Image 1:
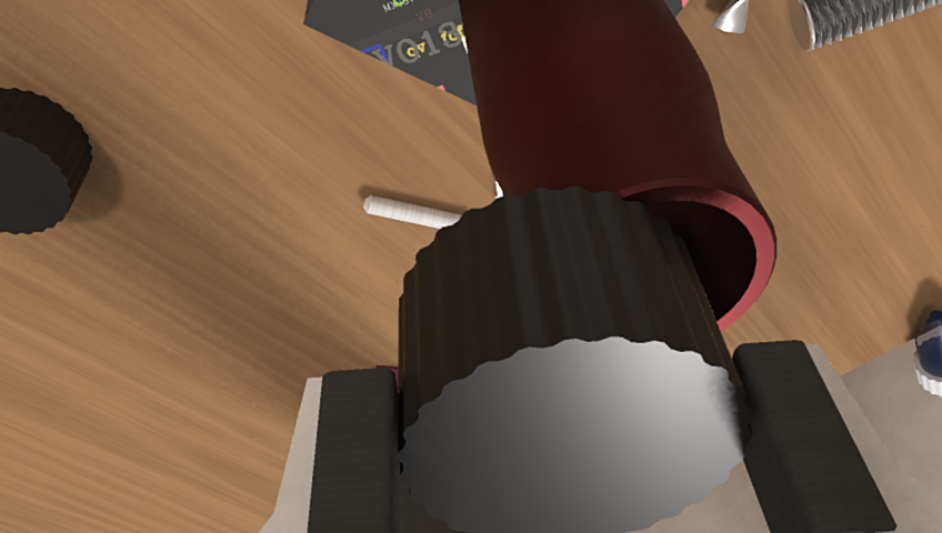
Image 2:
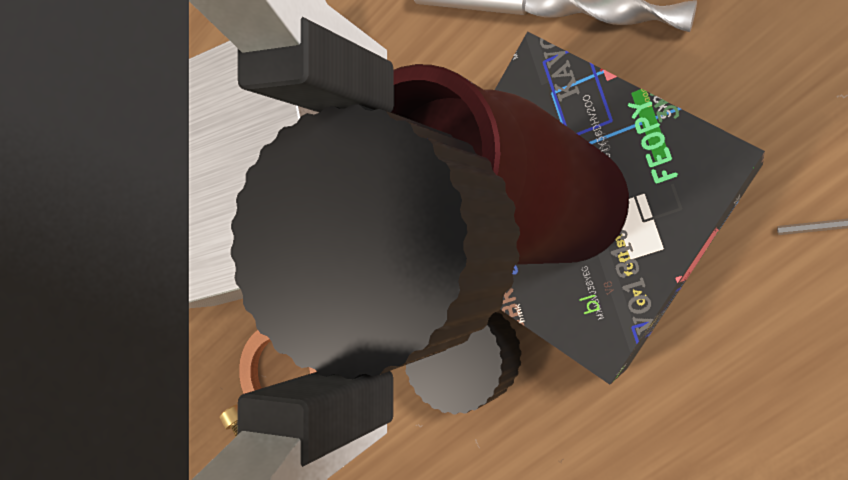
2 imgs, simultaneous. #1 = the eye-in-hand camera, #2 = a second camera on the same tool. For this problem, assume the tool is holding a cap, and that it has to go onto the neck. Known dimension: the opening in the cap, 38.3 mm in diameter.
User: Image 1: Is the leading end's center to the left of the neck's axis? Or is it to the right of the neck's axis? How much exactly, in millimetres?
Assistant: left, 17 mm
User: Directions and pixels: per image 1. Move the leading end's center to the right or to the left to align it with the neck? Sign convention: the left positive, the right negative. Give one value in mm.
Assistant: -17
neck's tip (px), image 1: [656, 280]
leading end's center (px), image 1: [546, 305]
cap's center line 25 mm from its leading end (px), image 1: [573, 446]
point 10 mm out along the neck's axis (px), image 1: [674, 328]
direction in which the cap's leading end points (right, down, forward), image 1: [-0.07, -0.67, 0.74]
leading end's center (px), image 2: [411, 241]
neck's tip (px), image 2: [410, 156]
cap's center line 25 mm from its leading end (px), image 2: [344, 241]
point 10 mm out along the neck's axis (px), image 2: [386, 149]
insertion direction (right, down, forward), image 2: [0.42, 0.02, 0.91]
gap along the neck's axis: 2 mm
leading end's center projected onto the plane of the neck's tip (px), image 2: [415, 241]
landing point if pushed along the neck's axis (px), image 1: [544, 295]
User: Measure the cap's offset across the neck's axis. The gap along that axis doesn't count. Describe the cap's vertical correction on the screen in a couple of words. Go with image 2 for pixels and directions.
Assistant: Move it up
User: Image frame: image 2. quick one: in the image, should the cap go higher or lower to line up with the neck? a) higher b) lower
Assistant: a
